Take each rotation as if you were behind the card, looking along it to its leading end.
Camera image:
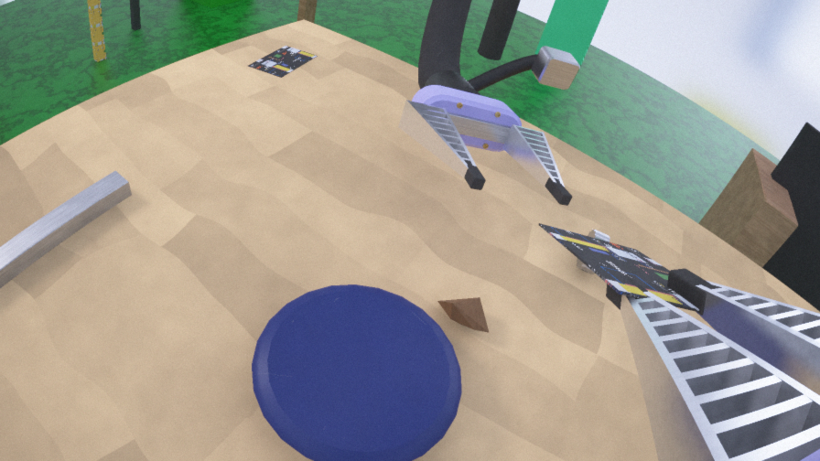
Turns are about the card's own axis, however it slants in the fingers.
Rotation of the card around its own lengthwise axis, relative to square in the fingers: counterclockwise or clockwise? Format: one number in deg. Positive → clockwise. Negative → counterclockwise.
17
